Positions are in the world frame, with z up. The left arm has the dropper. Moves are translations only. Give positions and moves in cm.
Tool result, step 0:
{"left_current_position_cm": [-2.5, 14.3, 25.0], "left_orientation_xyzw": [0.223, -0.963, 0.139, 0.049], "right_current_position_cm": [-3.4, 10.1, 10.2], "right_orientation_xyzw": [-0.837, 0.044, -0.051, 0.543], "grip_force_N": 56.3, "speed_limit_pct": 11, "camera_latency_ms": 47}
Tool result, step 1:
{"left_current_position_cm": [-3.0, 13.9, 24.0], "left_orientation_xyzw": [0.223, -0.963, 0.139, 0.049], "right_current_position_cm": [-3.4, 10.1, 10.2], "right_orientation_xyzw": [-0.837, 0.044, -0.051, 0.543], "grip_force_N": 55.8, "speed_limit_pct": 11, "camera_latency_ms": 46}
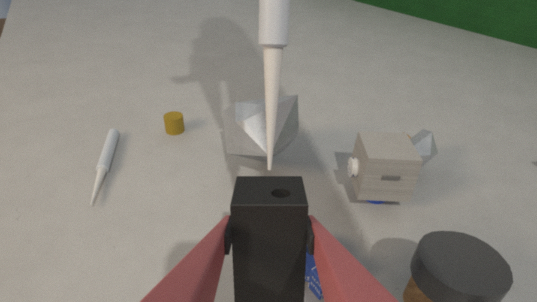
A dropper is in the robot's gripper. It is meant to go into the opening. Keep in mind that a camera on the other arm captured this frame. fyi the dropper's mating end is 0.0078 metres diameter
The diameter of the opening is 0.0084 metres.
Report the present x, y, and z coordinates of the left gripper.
[-3.0, 13.9, 24.0]
